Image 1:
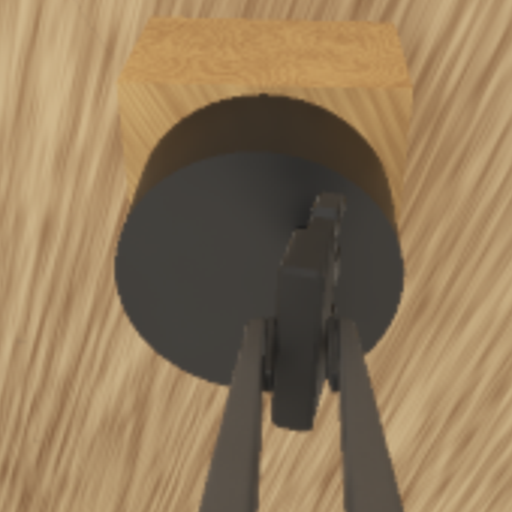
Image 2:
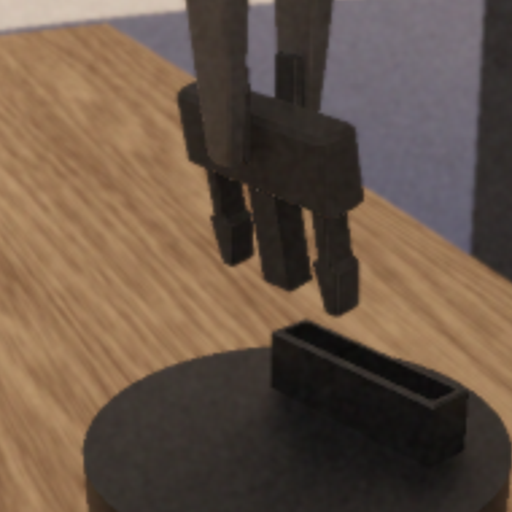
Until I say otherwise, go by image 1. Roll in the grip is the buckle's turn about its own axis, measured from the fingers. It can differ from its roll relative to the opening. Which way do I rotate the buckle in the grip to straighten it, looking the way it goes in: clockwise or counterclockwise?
counterclockwise
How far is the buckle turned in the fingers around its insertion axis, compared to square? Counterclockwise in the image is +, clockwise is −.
-3°
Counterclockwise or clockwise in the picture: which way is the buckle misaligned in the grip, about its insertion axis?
clockwise
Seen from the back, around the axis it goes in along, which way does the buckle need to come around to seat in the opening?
Counterclockwise
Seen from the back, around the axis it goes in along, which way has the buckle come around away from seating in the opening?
Clockwise
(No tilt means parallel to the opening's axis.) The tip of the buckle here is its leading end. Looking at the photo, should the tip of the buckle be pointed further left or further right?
It should be pointed further left.
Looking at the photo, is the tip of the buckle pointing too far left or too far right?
It's pointing too far right.
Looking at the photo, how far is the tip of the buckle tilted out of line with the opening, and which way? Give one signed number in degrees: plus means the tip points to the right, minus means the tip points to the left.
11°
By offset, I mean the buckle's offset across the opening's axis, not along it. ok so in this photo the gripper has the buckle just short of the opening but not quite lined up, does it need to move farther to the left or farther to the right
farther to the left
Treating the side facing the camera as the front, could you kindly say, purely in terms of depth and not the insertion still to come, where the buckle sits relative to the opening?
In front of it
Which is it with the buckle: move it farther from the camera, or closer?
Move it farther from the camera, 22 mm.
